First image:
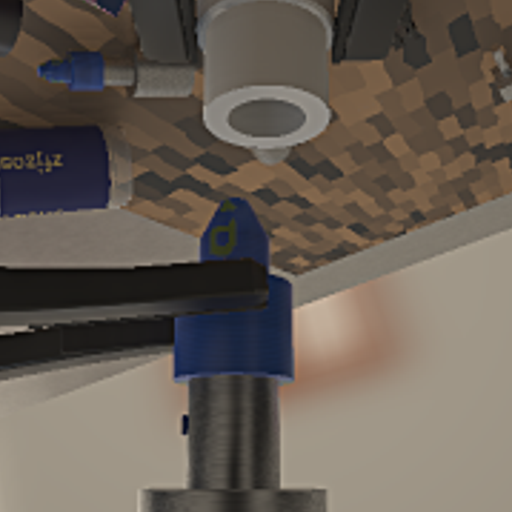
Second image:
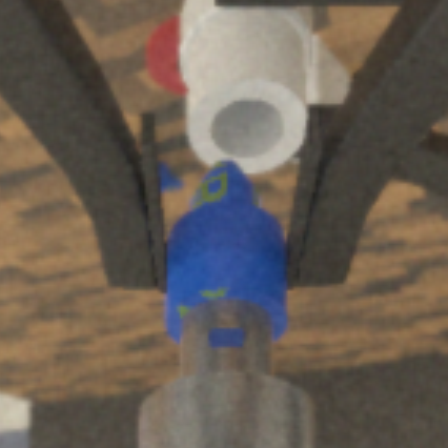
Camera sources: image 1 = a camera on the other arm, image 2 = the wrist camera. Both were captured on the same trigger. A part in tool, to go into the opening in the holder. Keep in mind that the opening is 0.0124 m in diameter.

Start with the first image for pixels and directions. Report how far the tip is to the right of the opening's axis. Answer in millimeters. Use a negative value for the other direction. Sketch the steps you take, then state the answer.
Tip at [235, 203], opening at [266, 119]
Gap along the axis ≈ 12.7 mm
Pushed straight in, it lands at [235, 130]
Its miss has a component of 30.9 px to the left
Scale that way ≈ 6.24 px/mm
Offset = 30.9 / 6.24 = 5.0 mm
So: -5.0
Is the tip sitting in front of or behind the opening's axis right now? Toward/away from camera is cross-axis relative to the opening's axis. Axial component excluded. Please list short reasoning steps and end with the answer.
The first image: tip at [235, 203], opening at [266, 119]
The second image: tip at [225, 170], opening at [247, 129]
Let g be the gap along the axis, d the offset away from the first image's camera, and s the offset to the right in the first image
s ≈ -4.9 mm
In the first image it looks 12.9 mm out along the axis: 0.87 g + 0.49 d + 0.01 s = 12.9
In the second image it looks -3.5 mm across the axis (right is positive): -1.0 d - 0.04 s = -3.5
Solving: g = 12.8 mm, d = 3.7 mm
So: behind
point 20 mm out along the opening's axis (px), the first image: [267, 239]
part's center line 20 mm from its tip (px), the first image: [234, 328]
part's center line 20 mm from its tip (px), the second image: [226, 279]
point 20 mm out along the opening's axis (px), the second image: [249, 229]
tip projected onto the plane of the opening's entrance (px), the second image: [225, 106]
